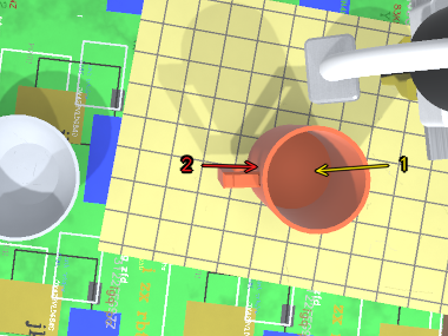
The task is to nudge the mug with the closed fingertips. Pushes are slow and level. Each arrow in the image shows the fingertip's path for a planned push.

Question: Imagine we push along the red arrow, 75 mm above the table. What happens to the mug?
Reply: It slides along with almost no turn.
